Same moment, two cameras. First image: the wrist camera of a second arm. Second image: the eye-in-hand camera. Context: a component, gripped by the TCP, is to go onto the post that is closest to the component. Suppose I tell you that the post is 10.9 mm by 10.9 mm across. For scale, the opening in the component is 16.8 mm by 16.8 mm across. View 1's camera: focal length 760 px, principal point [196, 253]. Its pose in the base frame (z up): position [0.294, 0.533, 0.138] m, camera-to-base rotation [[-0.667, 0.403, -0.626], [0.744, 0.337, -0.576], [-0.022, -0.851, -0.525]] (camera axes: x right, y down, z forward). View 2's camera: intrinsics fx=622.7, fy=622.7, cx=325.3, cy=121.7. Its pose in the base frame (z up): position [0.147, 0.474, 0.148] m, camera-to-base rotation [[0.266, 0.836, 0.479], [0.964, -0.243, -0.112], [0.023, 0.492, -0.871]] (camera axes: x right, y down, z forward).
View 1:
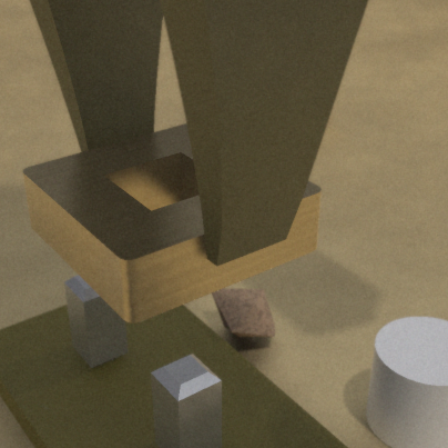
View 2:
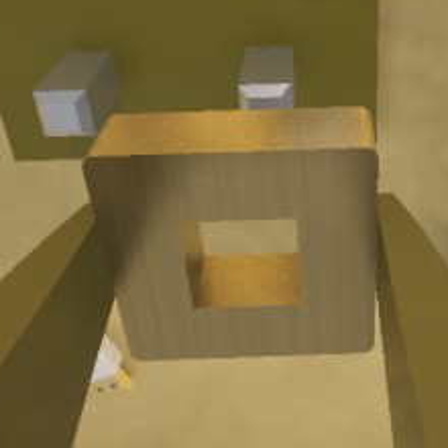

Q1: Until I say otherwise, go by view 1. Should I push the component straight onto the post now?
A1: Yes. It's lined up and straight, so push it straight on.

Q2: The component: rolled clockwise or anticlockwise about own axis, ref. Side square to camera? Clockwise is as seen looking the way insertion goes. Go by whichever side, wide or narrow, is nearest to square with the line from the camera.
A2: anticlockwise

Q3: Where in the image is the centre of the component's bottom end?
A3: [169, 236]

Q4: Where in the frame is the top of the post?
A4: [185, 369]

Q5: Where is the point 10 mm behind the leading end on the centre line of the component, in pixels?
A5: [167, 189]

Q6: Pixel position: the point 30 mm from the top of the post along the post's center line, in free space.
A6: [180, 247]

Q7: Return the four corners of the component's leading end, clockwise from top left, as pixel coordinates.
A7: [27, 225], [198, 171], [321, 249], [130, 327]

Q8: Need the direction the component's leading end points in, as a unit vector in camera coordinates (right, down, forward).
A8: [0.02, 0.85, 0.53]

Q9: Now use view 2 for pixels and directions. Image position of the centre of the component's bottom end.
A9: [249, 215]

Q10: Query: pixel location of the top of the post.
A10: [265, 111]

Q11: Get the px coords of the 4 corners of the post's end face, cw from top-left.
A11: [247, 97], [280, 96], [282, 125], [250, 126]

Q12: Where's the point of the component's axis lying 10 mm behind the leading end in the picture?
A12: [243, 256]

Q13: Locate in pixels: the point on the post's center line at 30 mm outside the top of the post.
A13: [254, 197]

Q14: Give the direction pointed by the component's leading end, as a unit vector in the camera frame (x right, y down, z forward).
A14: [-0.02, -0.49, 0.87]

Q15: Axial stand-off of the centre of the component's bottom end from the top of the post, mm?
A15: 32.6 mm

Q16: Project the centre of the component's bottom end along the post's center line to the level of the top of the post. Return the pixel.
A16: [262, 119]

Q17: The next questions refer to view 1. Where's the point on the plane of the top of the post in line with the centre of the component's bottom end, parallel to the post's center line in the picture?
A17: [176, 370]

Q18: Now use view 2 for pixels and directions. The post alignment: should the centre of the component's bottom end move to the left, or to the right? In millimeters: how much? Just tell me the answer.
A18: 0.5 mm right

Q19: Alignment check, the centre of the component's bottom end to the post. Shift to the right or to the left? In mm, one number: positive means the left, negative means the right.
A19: -0.5
